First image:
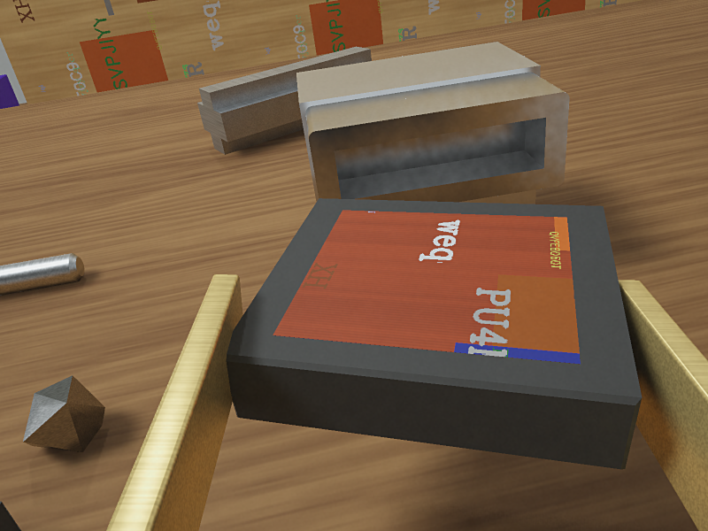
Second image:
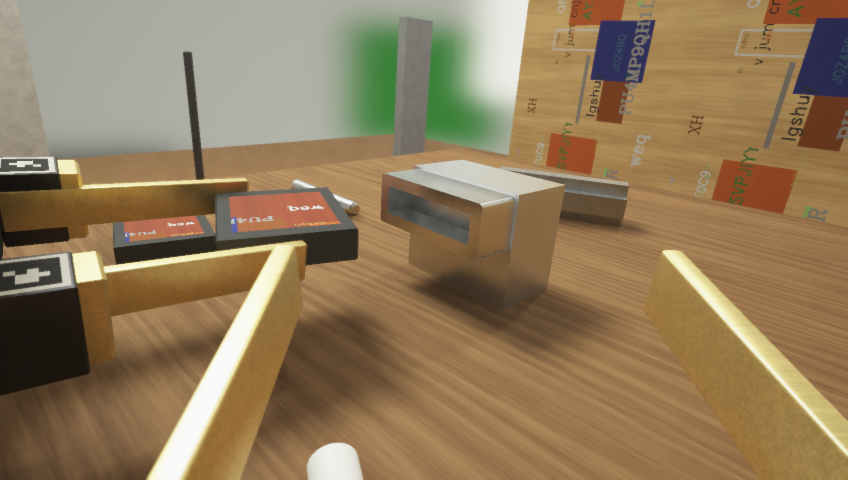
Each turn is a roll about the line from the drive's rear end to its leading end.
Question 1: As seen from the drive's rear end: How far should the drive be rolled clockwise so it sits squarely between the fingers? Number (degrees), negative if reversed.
7
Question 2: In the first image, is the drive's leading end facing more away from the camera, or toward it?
Away
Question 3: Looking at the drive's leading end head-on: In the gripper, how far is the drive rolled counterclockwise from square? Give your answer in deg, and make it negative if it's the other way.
-7
